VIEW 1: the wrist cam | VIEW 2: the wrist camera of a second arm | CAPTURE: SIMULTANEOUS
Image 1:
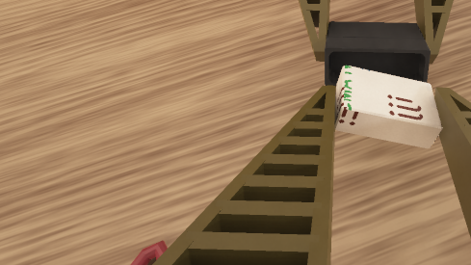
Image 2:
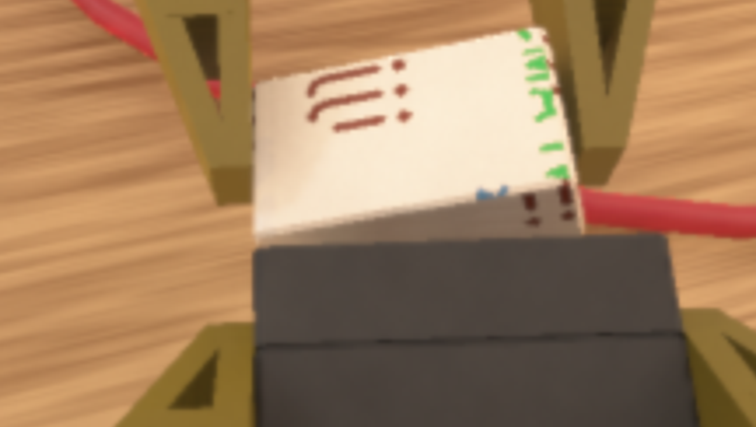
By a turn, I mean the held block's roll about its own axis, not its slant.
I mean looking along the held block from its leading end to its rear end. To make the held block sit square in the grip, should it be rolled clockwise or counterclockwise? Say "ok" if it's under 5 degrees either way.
clockwise
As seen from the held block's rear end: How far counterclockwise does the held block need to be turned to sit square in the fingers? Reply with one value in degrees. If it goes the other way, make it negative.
14
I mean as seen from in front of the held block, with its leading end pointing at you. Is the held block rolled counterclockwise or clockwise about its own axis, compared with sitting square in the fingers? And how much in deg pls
counterclockwise, 14 degrees
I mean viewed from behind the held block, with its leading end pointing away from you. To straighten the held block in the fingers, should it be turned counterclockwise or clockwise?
counterclockwise
